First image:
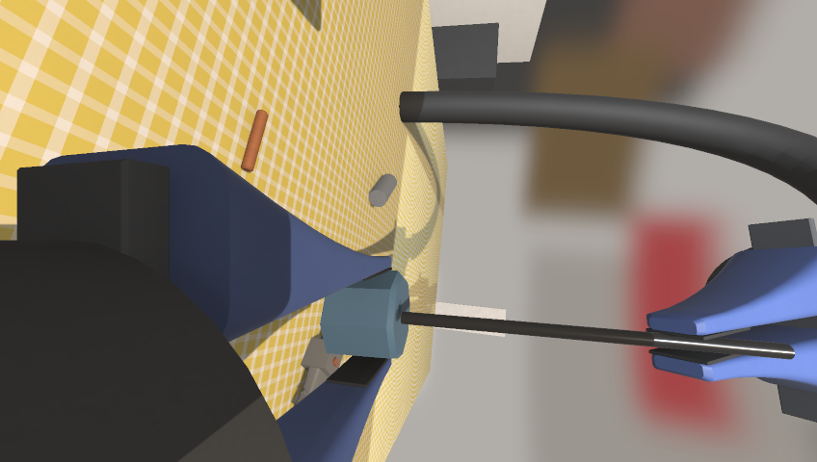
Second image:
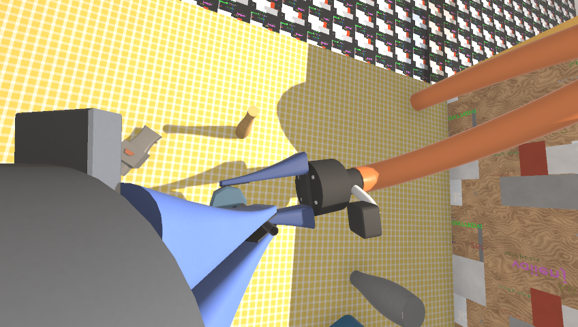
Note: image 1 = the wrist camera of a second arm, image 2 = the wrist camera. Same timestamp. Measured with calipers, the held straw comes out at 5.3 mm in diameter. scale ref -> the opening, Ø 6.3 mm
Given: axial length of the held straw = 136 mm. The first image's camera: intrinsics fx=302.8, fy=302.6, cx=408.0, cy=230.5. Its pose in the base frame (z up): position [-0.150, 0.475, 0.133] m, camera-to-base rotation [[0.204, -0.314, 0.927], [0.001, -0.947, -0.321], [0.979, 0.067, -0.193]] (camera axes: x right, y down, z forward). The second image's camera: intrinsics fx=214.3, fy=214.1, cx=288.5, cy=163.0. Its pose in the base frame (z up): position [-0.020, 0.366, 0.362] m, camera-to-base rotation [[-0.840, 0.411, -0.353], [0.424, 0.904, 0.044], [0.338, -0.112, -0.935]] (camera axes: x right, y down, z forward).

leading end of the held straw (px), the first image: [402, 317]
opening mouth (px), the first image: [400, 306]
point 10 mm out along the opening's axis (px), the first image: [421, 307]
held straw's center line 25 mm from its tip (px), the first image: [461, 322]
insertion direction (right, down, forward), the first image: [-0.98, 0.00, 0.19]
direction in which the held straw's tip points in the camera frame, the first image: [-0.98, -0.03, 0.18]
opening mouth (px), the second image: [234, 208]
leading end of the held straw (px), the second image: [242, 205]
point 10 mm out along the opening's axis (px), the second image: [235, 209]
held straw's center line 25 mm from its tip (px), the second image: [245, 207]
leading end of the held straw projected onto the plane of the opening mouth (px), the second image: [242, 204]
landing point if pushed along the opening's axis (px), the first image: [395, 317]
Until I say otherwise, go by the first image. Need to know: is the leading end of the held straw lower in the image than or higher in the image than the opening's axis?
lower
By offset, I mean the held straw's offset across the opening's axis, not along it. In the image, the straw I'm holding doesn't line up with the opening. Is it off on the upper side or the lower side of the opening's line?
lower
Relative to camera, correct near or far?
Far
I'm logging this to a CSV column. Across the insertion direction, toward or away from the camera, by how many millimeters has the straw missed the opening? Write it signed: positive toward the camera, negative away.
7.5
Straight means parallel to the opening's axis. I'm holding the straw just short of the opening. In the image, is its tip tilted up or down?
Up
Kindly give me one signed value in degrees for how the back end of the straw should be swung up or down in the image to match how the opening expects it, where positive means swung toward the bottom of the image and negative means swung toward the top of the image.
-2°
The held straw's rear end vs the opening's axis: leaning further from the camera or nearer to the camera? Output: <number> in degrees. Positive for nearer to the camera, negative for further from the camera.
-1
